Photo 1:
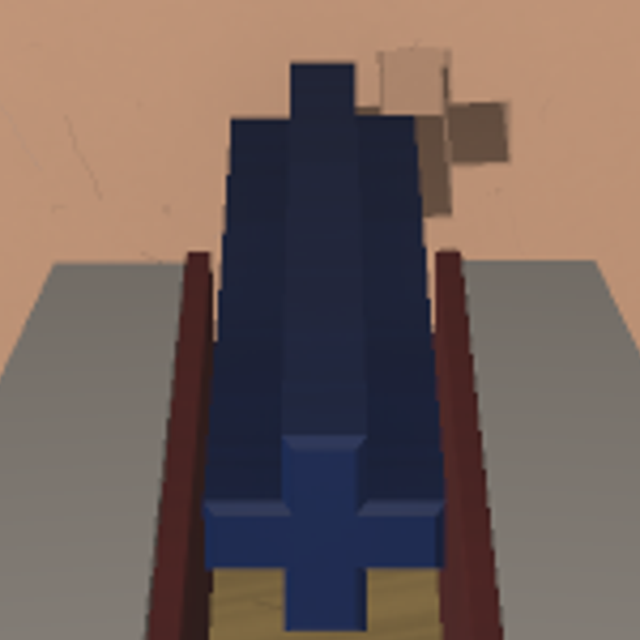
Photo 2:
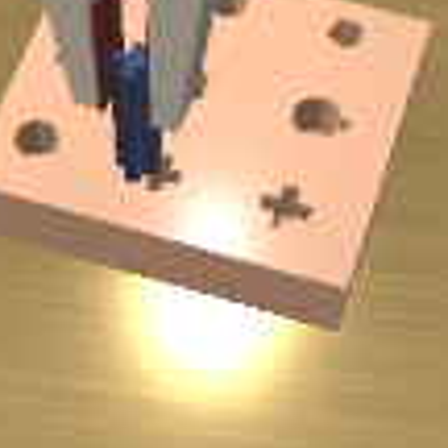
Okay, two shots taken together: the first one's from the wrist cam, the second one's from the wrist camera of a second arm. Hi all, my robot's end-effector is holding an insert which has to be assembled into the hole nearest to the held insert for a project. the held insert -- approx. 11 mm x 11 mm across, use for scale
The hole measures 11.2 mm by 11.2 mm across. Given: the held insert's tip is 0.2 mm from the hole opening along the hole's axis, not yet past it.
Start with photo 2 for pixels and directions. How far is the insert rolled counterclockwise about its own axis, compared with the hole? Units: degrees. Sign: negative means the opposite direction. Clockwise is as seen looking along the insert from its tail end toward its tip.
-2
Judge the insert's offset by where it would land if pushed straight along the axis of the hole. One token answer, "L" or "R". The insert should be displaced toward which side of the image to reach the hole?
R
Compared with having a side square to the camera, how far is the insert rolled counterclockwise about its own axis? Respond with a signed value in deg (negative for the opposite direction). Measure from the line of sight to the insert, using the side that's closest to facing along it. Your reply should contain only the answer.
-23
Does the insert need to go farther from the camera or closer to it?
Closer to the camera, by 2.0 mm.
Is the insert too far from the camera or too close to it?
Too far from the camera, by 2.0 mm.
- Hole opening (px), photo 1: (417, 136)
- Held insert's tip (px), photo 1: (323, 141)
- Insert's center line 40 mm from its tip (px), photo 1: (324, 529)
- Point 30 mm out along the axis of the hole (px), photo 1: (437, 407)
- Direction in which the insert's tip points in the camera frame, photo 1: [0.02, -0.49, 0.87]
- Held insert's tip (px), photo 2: (138, 166)
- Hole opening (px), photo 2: (159, 172)
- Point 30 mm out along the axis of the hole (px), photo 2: (157, 97)
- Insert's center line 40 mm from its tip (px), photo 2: (134, 62)
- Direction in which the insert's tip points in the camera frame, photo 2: [-0.02, 0.41, 0.91]
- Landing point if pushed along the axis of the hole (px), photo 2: (138, 166)
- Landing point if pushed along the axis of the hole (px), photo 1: (323, 139)
